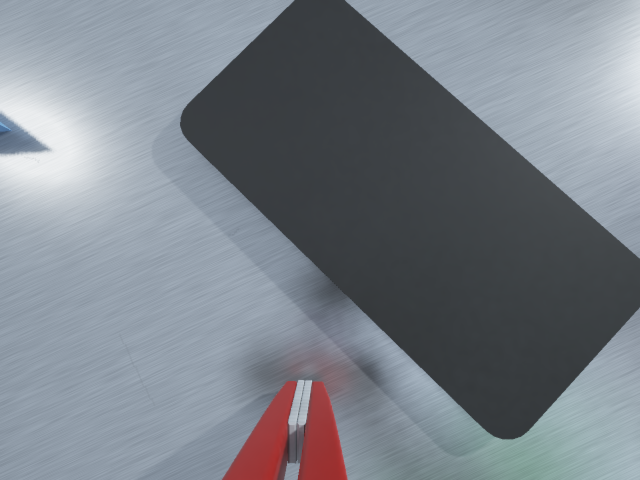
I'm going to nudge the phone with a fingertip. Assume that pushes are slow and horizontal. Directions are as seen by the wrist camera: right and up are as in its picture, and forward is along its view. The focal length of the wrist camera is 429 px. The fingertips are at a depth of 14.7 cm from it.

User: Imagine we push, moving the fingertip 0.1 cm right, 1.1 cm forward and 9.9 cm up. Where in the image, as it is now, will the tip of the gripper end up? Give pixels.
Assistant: [308, 117]

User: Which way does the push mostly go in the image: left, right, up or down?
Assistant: up

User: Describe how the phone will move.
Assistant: It slides, and turns clockwise by about 25° (seen from above).
